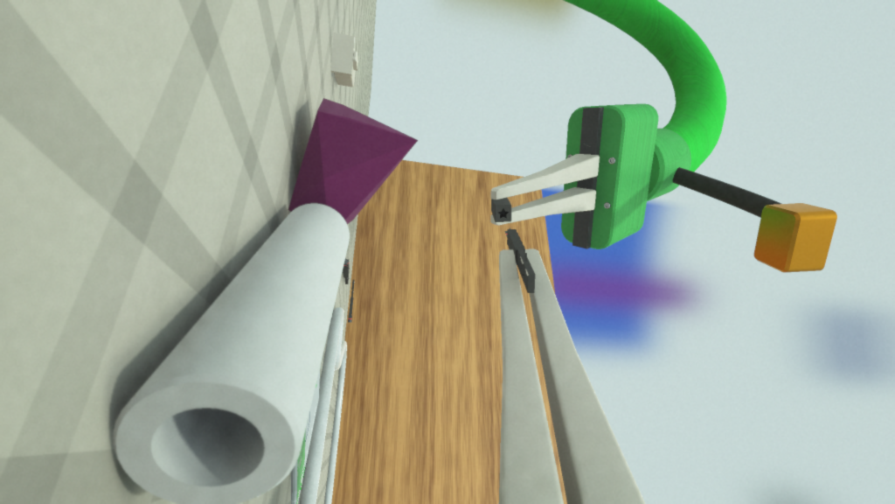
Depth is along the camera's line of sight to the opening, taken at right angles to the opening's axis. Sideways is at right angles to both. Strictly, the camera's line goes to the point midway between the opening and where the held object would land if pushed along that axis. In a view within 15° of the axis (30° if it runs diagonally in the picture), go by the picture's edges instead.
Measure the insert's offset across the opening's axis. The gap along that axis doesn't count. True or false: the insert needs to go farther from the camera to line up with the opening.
False

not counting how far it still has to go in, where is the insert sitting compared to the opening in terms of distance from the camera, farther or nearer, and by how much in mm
farther, 1.7 mm
